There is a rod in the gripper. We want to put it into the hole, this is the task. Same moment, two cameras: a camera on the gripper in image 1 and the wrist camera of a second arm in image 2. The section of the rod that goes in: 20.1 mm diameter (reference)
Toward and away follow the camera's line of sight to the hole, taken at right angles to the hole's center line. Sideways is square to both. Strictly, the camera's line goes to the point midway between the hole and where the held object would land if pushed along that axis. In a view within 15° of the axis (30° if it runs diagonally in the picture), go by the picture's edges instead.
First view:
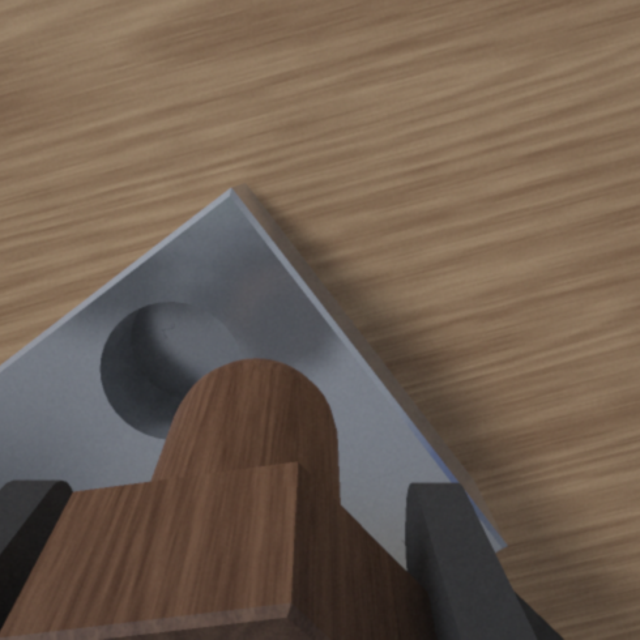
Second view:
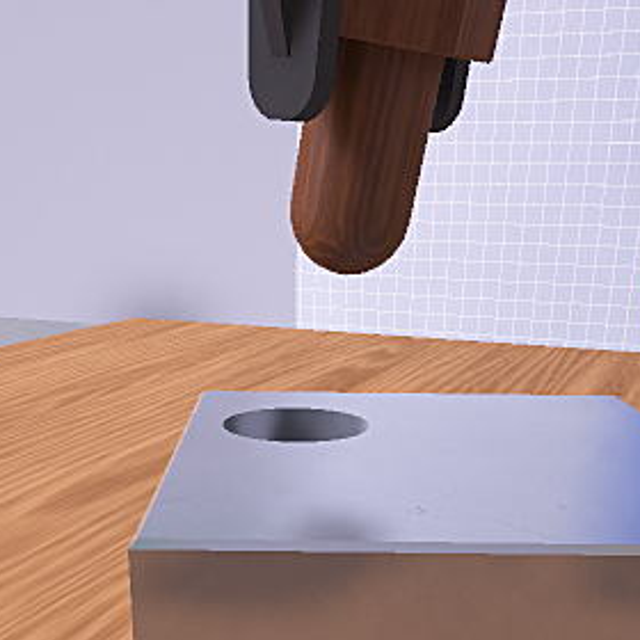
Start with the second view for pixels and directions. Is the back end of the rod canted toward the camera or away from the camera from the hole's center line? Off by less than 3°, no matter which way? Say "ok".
toward
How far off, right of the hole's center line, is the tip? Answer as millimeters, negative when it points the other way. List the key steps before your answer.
Tip at (339, 271), hole at (296, 423)
Gap along the axis ≈ 22.9 mm
Pushed straight in, it lands at (335, 404)
Its miss has a component of 39.2 px right
Scale that way ≈ 5.79 px/mm
Offset = 39.2 / 5.79 = 6.8 mm
Answer: 6.8
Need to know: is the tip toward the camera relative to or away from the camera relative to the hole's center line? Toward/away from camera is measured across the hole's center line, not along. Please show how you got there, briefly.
The second view: tip at (339, 271), hole at (296, 423)
The first view: tip at (261, 398), hole at (172, 372)
Let g be the gap along the axis, d the offset away from the second view's camera, and s the offset to the right in the second view
s ≈ 6.8 mm
In the second view it looks 25.9 mm out along the axis: 0.97 g + 0.23 d = 25.9
In the first view it looks -3.3 mm out along the axis: 0.37 g - 0.87 d + 0.33 s = -3.3
Solving: g = 22.9 mm, d = 16.1 mm
Answer: away
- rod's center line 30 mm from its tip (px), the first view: (233, 575)
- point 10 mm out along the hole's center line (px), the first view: (158, 392)
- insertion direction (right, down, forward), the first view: [-0.01, -0.15, 0.99]
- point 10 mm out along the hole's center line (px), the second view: (296, 362)
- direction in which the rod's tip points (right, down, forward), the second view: [-0.16, 0.85, 0.49]
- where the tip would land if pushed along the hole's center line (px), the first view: (271, 349)
